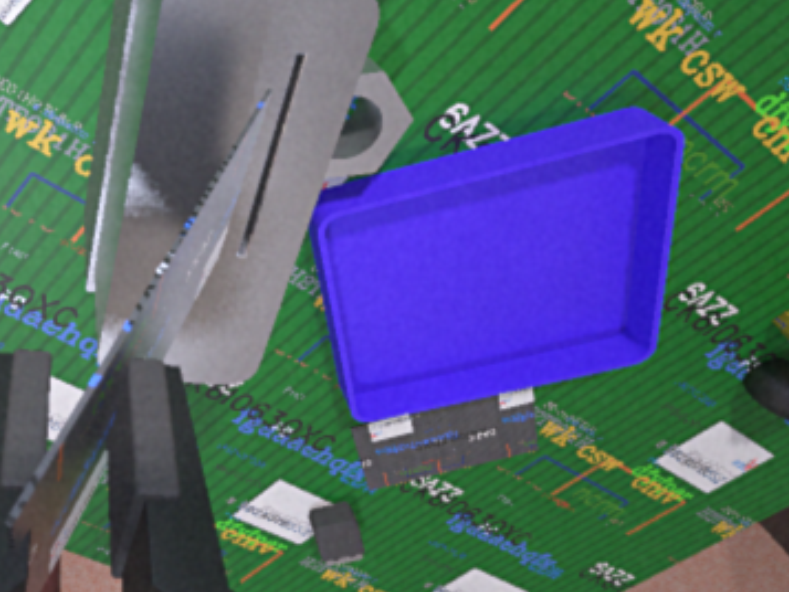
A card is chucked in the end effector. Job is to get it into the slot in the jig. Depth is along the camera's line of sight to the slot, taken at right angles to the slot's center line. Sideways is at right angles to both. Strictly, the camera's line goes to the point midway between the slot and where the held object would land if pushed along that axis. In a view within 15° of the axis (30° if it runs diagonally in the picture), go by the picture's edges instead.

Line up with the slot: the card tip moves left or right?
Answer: right
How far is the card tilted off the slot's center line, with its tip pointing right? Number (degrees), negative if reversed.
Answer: 33.7
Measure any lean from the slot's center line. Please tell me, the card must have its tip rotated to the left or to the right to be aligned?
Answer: To the left.
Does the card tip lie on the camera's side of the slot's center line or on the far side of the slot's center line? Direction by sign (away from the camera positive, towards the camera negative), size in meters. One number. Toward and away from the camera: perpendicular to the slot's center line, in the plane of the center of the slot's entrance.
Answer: -0.004
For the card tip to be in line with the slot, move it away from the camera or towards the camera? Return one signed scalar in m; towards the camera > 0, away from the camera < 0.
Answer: -0.004
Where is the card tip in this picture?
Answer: (240, 182)
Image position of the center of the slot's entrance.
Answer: (269, 163)
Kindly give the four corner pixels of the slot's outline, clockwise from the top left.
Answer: (297, 56), (305, 57), (246, 254), (239, 253)
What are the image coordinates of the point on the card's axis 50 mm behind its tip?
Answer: (137, 367)
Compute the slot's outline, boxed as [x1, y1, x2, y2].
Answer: [239, 56, 305, 254]
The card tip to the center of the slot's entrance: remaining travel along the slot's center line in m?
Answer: 0.008 m
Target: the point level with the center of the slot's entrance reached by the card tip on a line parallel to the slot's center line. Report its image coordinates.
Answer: (232, 162)
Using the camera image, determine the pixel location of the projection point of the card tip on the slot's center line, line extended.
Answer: (279, 183)
